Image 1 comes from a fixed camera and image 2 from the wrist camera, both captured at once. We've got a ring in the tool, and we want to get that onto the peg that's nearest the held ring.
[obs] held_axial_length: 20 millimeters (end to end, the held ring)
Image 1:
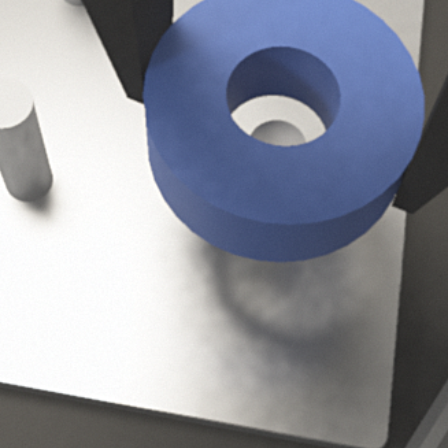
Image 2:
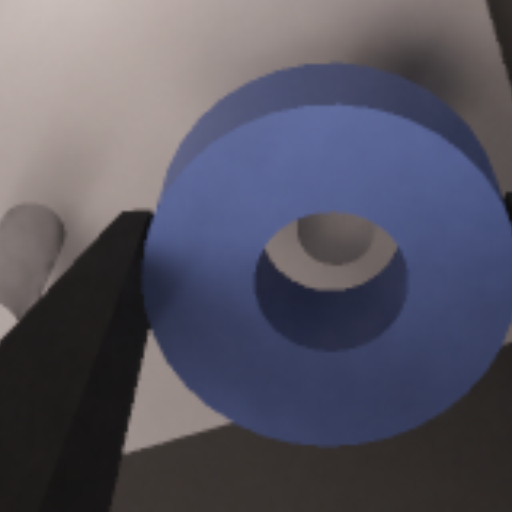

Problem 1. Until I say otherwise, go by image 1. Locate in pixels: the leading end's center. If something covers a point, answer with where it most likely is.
[275, 141]
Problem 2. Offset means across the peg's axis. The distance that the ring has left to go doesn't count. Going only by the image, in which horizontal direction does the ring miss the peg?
Leftward
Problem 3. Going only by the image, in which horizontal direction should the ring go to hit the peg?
Rightward
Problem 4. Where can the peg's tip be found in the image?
[277, 145]
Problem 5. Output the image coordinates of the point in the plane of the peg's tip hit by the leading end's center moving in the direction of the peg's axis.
[275, 141]
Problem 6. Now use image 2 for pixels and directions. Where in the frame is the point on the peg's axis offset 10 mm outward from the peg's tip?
[336, 257]
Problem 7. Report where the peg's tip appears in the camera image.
[336, 229]
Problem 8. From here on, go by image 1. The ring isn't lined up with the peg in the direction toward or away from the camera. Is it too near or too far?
Too far
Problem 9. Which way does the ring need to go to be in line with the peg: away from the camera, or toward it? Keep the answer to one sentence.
It needs to go toward the camera.
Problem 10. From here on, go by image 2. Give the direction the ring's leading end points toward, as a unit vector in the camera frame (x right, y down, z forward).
[-0.04, -0.32, 0.95]
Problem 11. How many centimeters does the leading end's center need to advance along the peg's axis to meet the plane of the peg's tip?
0.02 cm
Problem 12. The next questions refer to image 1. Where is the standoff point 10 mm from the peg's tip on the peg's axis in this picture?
[281, 122]
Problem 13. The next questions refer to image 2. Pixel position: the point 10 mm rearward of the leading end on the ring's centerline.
[331, 254]
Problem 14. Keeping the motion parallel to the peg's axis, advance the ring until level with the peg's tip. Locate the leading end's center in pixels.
[331, 226]
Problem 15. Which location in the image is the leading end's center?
[331, 226]
